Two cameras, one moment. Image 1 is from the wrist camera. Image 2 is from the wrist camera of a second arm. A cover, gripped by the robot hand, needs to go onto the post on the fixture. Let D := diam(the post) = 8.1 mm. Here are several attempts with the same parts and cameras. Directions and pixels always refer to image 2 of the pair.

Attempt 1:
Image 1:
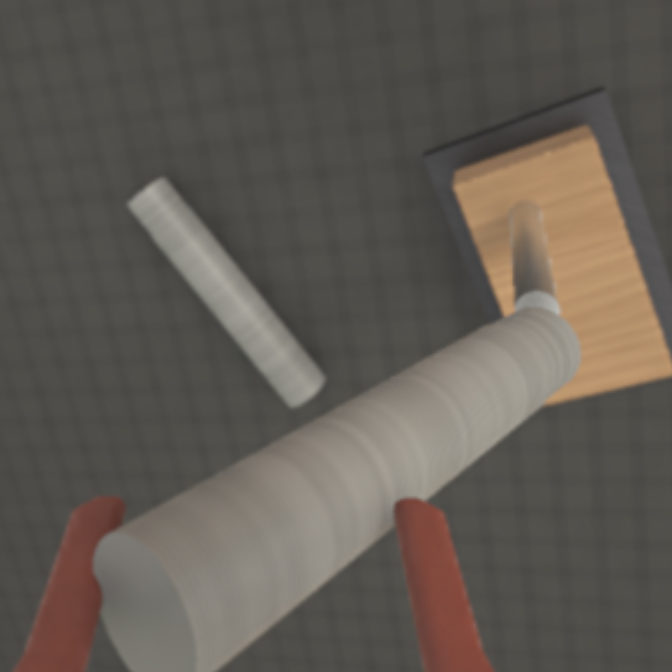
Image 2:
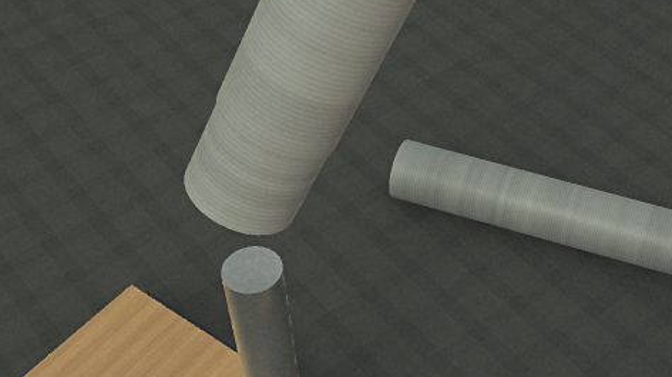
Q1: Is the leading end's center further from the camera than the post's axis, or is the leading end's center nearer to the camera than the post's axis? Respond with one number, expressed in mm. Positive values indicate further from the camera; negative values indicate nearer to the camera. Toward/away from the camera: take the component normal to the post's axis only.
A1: +0.1
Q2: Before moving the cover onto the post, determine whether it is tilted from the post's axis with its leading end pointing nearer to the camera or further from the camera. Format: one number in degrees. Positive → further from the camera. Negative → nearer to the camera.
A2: -3
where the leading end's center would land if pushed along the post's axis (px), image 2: (253,268)
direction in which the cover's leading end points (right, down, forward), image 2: [-0.47, 0.73, 0.49]
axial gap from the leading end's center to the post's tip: 14.2 mm

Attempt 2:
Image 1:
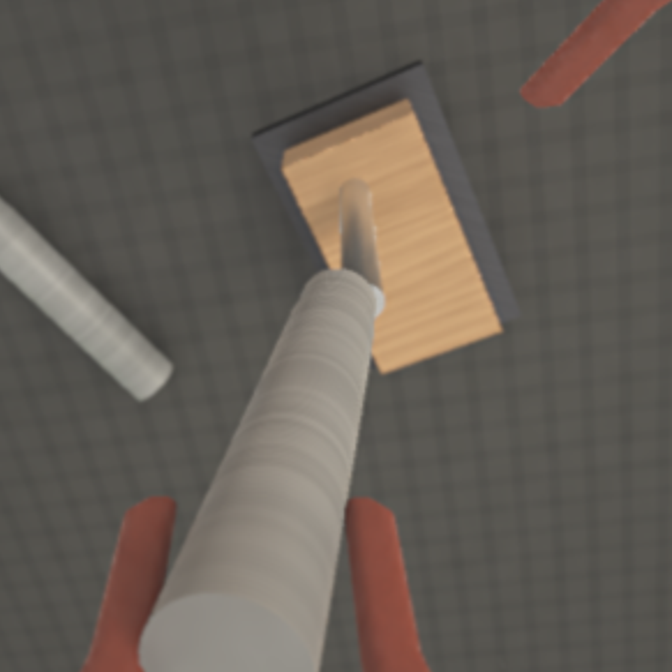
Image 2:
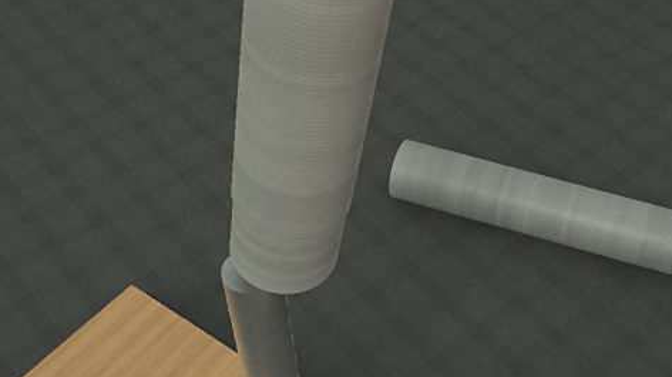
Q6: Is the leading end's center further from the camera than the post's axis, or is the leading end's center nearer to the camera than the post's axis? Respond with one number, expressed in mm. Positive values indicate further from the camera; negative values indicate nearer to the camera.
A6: +1.1
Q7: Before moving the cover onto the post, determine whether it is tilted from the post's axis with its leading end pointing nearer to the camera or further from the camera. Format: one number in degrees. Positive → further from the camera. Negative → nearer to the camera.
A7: +6
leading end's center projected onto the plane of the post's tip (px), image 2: (285,257)
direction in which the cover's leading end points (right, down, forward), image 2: [-0.21, 0.65, 0.73]
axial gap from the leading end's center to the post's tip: 1.4 mm

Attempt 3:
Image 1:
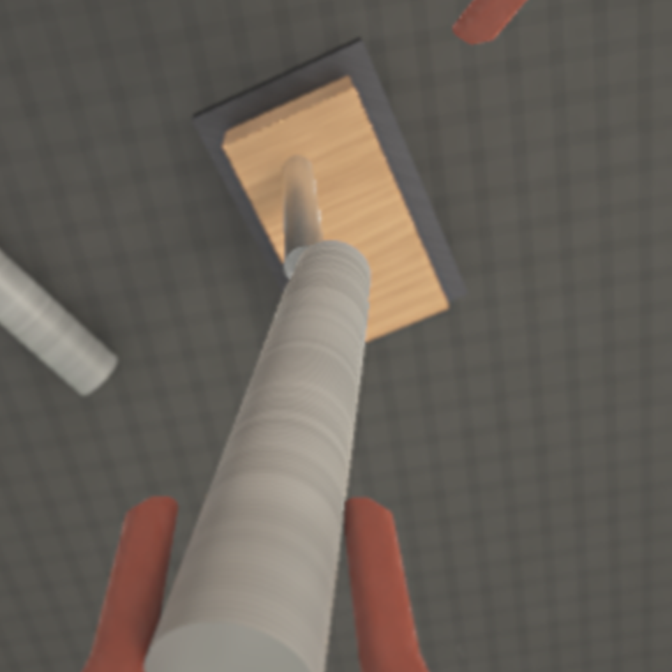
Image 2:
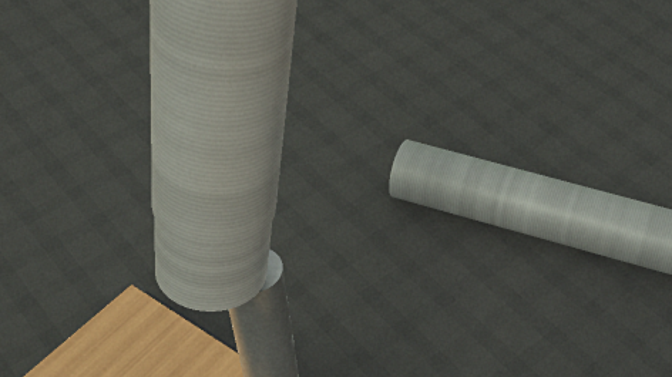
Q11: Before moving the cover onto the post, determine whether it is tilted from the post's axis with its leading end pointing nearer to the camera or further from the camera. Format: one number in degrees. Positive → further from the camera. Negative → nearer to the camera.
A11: -1
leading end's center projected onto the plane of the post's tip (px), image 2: (213,277)
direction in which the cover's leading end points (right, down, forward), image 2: [-0.19, 0.74, 0.64]
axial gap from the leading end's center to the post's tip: 1.3 mm

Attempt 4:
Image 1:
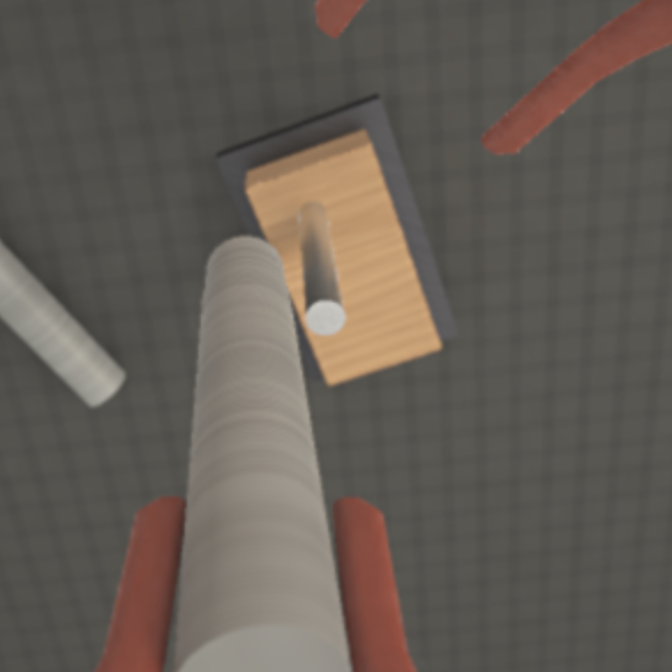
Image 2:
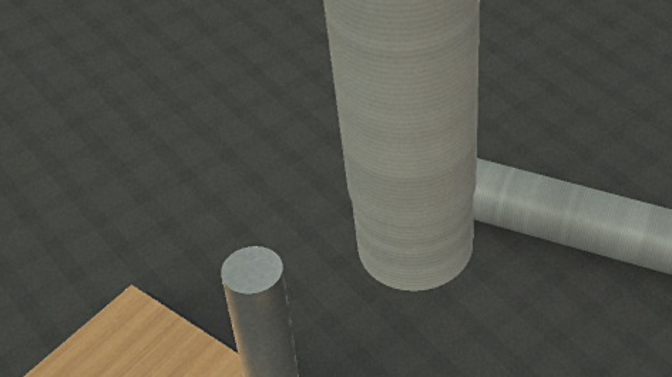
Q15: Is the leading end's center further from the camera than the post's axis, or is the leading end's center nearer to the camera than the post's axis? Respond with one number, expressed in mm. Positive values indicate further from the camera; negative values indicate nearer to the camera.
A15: -6.9
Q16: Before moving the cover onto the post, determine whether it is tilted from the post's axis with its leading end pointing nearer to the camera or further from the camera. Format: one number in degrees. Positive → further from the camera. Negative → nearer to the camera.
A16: +2
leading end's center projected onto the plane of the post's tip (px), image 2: (415,293)
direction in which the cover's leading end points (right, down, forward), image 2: [0.00, 0.67, 0.74]
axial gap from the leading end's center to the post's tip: 9.6 mm

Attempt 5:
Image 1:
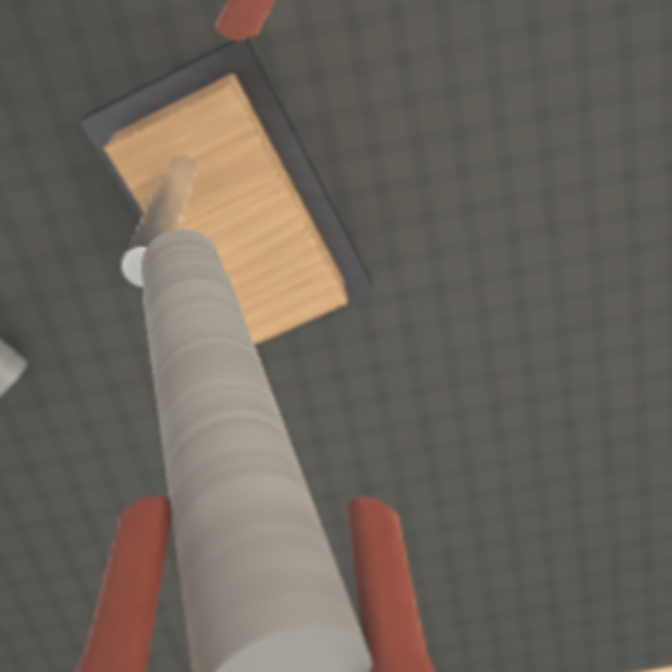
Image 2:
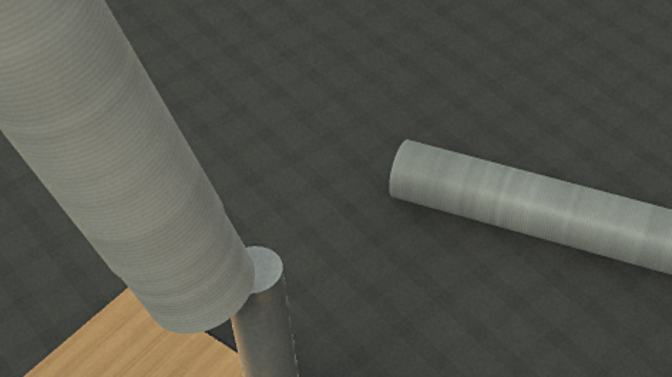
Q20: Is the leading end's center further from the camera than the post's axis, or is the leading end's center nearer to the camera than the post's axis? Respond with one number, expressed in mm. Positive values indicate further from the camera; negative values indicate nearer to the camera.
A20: -3.0
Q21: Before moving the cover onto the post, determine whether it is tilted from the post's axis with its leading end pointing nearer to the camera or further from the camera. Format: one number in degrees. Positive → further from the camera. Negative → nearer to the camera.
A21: +2
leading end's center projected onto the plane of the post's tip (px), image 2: (204,298)
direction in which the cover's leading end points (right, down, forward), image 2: [0.17, 0.63, 0.76]
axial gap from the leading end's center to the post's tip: 2.5 mm
